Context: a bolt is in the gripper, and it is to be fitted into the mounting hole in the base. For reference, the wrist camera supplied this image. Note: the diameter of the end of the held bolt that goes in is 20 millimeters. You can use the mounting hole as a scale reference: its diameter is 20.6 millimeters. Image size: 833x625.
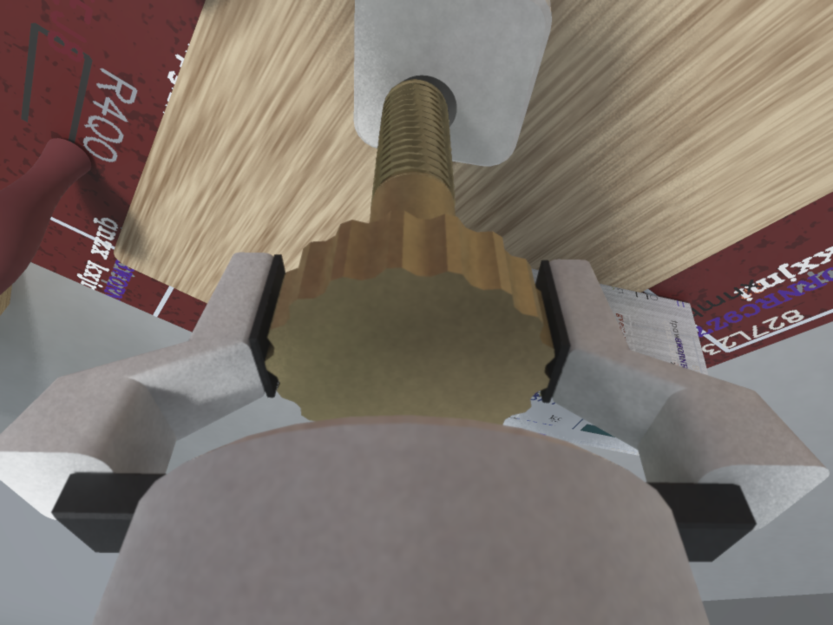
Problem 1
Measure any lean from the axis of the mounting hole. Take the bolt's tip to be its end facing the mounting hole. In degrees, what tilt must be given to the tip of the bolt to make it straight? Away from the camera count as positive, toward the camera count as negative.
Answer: -7°
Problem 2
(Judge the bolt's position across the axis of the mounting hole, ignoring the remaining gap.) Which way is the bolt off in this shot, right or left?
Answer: It's off to the left.
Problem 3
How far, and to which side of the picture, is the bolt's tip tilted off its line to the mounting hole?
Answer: 5° to the left
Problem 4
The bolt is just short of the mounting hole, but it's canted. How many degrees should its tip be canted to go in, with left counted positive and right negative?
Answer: -5°
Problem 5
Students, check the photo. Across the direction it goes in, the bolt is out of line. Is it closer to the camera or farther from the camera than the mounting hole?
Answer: Closer
